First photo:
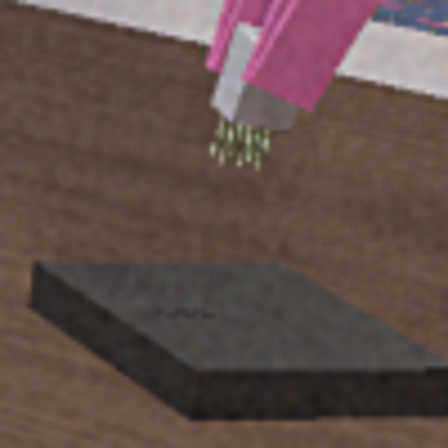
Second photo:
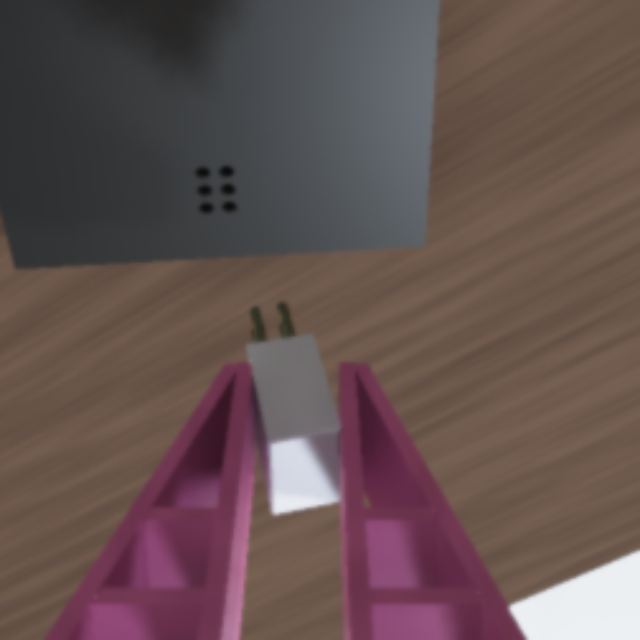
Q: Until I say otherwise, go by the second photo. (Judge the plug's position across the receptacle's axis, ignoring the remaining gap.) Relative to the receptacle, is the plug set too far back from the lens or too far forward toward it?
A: Too far forward toward the lens, 2.2 mm.
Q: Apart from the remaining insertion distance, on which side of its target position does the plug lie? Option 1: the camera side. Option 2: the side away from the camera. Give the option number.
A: 1
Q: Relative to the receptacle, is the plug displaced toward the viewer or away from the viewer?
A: Toward the viewer
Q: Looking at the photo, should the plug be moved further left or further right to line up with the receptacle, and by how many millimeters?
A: Further left, 7.2 mm
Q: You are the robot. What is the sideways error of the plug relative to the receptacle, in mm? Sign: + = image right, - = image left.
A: +7.2 mm
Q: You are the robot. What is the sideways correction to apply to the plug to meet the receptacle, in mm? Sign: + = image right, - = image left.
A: -7.2 mm
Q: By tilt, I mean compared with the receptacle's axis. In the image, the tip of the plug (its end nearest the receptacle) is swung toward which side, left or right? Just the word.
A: left
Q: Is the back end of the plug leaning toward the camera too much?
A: Yes
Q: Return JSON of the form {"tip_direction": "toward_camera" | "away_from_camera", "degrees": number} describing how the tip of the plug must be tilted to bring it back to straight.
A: {"tip_direction": "toward_camera", "degrees": 6}
